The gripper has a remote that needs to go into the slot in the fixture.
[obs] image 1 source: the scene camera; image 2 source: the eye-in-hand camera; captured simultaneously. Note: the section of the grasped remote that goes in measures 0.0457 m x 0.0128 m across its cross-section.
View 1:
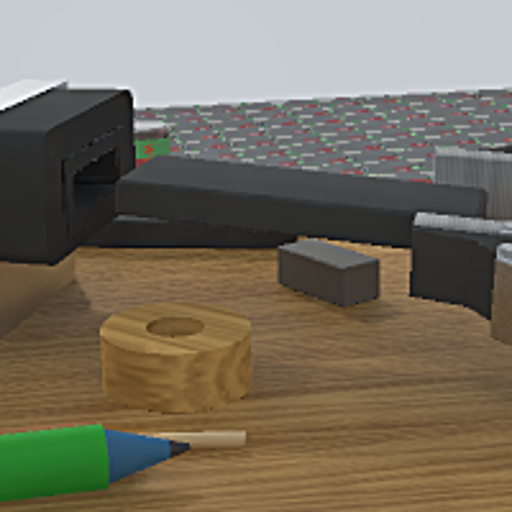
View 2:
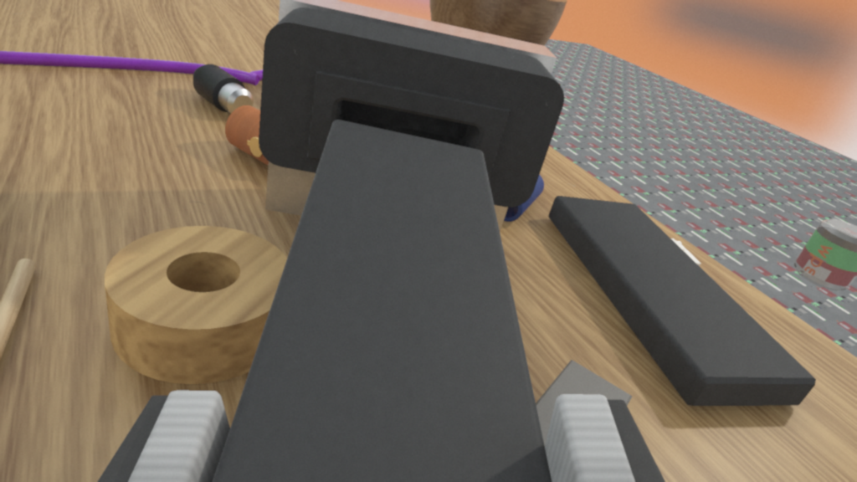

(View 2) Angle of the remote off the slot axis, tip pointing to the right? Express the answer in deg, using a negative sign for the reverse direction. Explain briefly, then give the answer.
Tip at (406, 152)
50 mm back along its center line: (401, 248)
If it were straight, that would be at (405, 237)
The difference has a component of 4.5 px to the left
At about 4.43 px/mm, that's 4.5 / 4.43 = 1.0 mm
Its back end leans asin(1.0 / 50) = 1° that way, so its tip points to the right
Final answer: 1

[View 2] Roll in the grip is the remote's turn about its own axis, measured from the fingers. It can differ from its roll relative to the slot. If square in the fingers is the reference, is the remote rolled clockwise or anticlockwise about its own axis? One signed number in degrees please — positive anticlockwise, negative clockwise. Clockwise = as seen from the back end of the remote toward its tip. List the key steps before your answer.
Across its tip, its midline runs from (335, 137) to (474, 166)
Square in the fingers, that would run from (334, 151) to (476, 153)
So it's rolled about 12° clockwise
Final answer: -12

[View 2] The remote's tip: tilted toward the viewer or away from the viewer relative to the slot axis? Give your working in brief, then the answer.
Tip at (406, 152)
50 mm back along its center line: (401, 248)
If it were straight, that would be at (405, 237)
The difference has a component of 11.4 px away from the viewer
At about 3.77 px/mm, that's 11.4 / 3.77 = 3.0 mm
Its back end leans asin(3.0 / 50) = 3° that way, so its tip points toward the viewer
Final answer: toward

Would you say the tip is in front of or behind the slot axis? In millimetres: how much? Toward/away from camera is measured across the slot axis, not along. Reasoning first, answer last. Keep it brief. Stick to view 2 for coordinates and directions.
View 2: tip at (406, 152), slot at (406, 134)
View 1: tip at (135, 183), slot at (97, 180)
Let g be the gap along the axis, d the offset away from view 2's camera, and s the offset to the right in view 2
s ≈ -0.2 mm
In view 2 it looks 5.2 mm out along the axis: 0.35 g + 0.94 d = 5.2
In view 1 it looks 13.5 mm out along the axis: 0.94 g + 0.14 d + 0.31 s = 13.5
Solving: g = 14.4 mm, d = 0.2 mm
Final answer: behind, 0.2 mm

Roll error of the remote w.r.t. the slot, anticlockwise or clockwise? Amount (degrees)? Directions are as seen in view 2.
clockwise, 1°
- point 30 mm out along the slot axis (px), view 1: (178, 184)
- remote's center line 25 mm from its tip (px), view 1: (203, 190)
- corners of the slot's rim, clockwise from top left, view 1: (73, 176), (118, 148), (119, 183), (75, 215)
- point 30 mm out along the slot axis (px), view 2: (406, 173)
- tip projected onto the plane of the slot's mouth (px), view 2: (406, 135)
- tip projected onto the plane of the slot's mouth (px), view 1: (97, 181)

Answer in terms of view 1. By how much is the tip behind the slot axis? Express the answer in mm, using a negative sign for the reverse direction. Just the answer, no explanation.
0.0
